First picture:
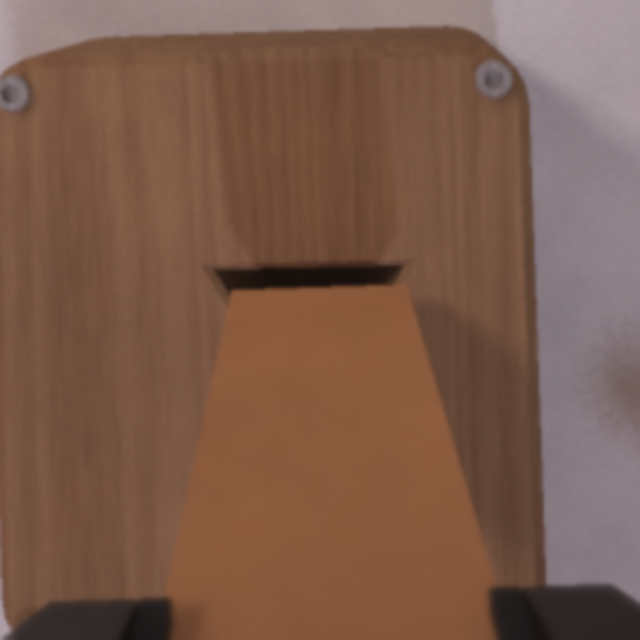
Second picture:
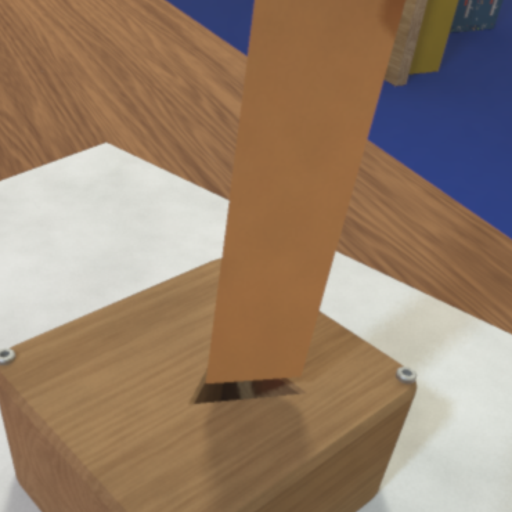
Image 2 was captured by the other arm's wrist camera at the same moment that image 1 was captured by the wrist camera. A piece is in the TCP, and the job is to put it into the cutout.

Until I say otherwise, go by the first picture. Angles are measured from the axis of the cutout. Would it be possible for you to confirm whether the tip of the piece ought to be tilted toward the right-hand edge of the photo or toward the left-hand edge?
It ought to be tilted toward the right-hand edge.
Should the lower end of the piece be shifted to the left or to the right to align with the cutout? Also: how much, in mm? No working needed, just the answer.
1.9 mm left
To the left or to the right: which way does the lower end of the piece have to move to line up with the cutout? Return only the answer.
left
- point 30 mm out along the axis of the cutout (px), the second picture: (251, 283)
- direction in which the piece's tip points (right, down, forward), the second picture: [-0.09, 0.69, 0.72]
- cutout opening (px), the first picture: (309, 324)
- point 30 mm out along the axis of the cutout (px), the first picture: (296, 389)
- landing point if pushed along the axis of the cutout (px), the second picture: (244, 379)
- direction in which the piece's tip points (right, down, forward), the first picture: [0.01, -0.01, 1.00]
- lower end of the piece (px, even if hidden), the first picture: (320, 335)
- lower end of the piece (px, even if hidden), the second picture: (246, 363)
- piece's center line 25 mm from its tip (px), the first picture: (322, 392)
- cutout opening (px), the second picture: (240, 375)
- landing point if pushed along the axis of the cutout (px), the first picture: (322, 324)
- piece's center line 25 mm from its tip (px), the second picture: (261, 288)
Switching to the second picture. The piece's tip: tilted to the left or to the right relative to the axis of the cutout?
left
